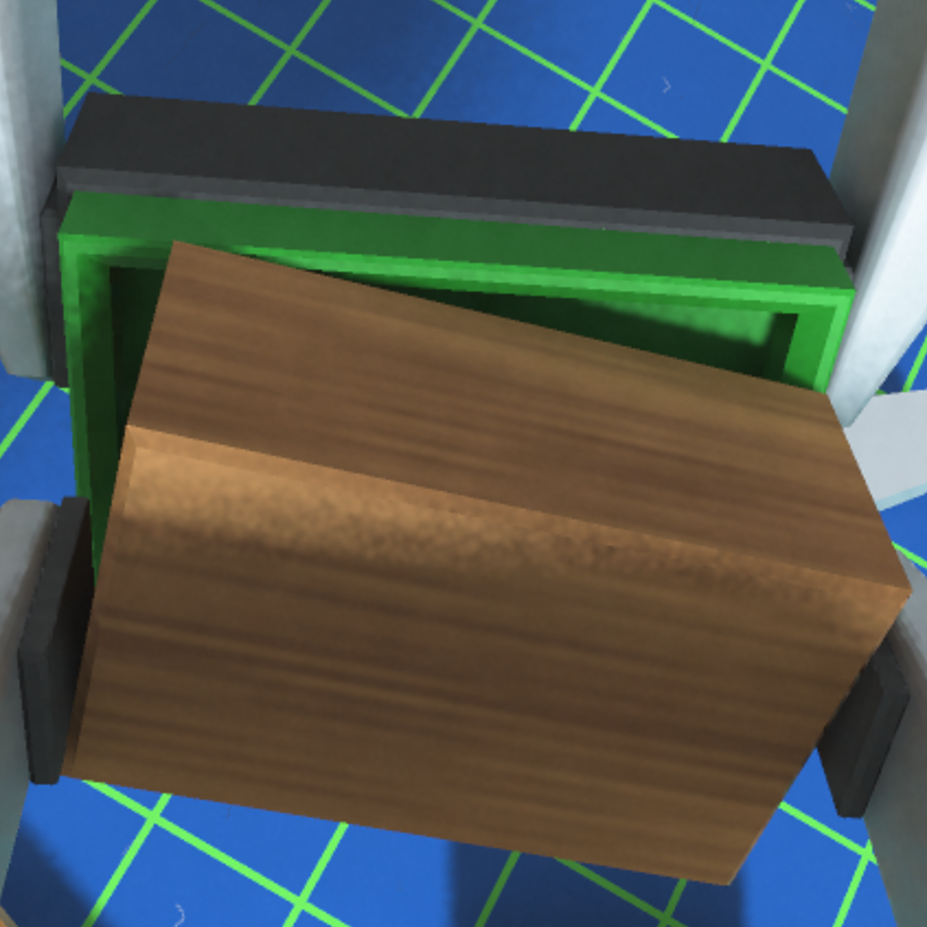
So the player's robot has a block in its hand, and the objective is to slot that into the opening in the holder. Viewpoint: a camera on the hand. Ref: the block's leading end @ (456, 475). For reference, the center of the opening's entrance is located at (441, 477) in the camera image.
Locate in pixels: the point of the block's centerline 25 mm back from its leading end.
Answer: (469, 693)
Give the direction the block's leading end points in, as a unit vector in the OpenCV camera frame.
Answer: [-0.03, -0.60, 0.80]
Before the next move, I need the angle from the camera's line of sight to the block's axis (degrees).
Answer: 36 deg
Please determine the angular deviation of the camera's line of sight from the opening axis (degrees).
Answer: 37 deg
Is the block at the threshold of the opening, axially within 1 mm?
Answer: Yes
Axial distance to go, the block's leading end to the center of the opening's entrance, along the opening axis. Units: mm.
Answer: 0.1 mm
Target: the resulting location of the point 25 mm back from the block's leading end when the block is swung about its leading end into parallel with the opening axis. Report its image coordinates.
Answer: (469, 693)
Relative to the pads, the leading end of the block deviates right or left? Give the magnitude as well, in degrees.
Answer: 0 deg
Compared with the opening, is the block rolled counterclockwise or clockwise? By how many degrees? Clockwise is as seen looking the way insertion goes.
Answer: Clockwise, 11 deg
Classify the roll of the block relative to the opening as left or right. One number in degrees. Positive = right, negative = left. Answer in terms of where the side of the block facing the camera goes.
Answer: 11
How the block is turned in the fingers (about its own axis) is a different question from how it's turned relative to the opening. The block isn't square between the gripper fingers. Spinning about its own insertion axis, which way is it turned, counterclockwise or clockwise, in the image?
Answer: clockwise
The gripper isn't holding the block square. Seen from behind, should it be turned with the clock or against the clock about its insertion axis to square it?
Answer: It should be turned against the clock.
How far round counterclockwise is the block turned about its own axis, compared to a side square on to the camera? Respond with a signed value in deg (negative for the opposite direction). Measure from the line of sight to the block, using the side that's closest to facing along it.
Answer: -19
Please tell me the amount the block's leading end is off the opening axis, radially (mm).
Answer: 1.3 mm
